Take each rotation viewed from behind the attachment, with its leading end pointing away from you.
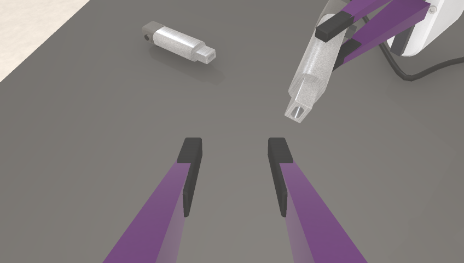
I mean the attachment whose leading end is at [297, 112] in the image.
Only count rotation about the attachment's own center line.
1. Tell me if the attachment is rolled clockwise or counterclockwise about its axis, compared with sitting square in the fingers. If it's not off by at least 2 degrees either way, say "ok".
Counterclockwise
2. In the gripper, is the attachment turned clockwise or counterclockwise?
Counterclockwise
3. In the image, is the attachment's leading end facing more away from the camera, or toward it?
Toward
